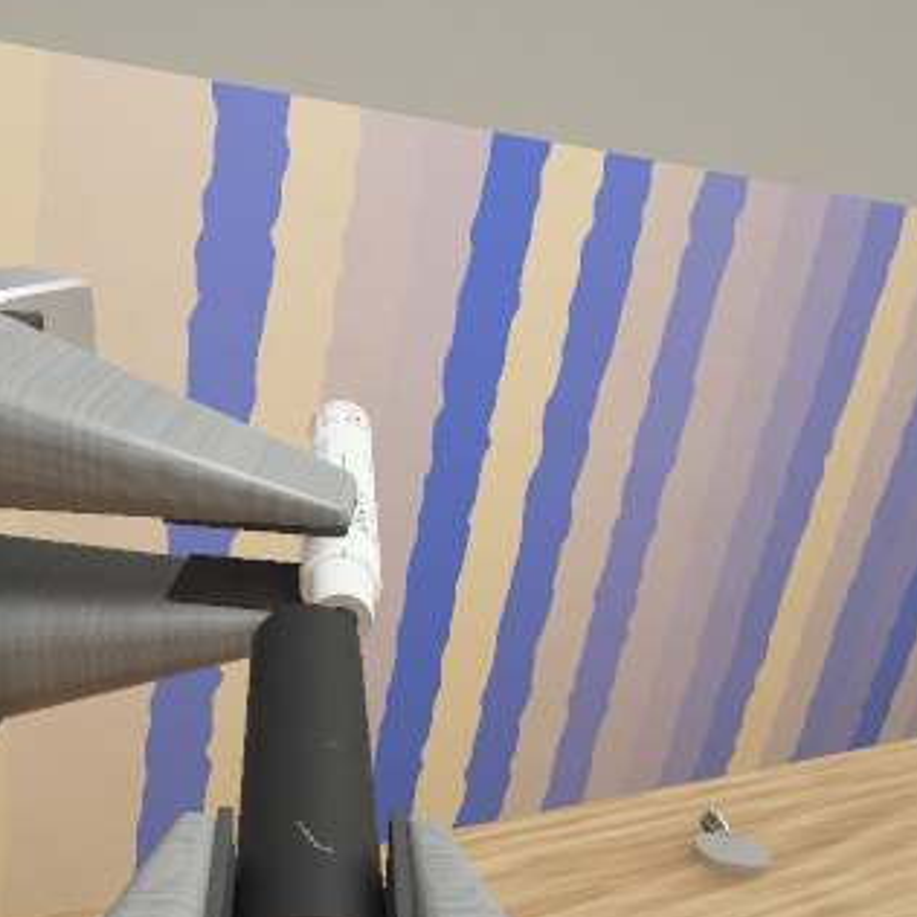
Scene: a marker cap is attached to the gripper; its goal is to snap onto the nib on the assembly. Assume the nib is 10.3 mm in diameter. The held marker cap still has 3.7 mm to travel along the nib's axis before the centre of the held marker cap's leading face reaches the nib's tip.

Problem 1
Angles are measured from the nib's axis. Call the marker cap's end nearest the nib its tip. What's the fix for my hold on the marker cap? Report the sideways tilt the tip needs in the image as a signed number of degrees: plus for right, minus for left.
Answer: 2°

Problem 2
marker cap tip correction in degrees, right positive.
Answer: 2

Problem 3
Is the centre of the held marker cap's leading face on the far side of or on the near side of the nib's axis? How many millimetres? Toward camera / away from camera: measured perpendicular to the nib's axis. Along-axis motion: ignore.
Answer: near side, 1.6 mm
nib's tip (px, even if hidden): [340, 647]
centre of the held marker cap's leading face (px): [306, 650]
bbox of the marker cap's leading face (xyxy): [251, 602, 360, 695]
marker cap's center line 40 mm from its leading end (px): [308, 850]
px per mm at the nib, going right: 7.2
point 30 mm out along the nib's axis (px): [341, 777]
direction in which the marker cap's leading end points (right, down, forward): [-0.03, -0.47, 0.88]
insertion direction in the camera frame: [0.00, -0.46, 0.89]
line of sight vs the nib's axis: 30°
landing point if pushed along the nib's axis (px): [306, 636]
